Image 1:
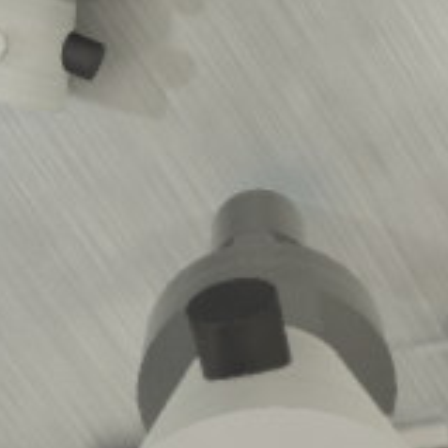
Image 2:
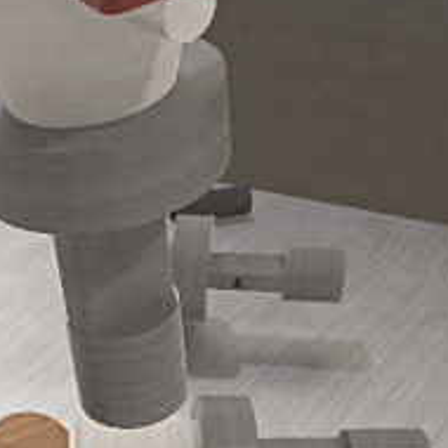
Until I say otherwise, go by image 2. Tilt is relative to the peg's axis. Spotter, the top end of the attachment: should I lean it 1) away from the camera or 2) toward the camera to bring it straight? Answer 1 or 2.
1
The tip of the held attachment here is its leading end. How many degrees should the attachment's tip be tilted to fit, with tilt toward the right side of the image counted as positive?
-8°
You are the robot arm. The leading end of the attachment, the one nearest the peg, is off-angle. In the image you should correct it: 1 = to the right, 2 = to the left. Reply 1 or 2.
2
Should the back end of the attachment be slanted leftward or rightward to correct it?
It should be slanted rightward.
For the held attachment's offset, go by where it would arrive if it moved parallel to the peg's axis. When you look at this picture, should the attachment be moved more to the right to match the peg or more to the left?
left
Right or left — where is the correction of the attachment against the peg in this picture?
Left
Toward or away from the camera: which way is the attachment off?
Away from the camera
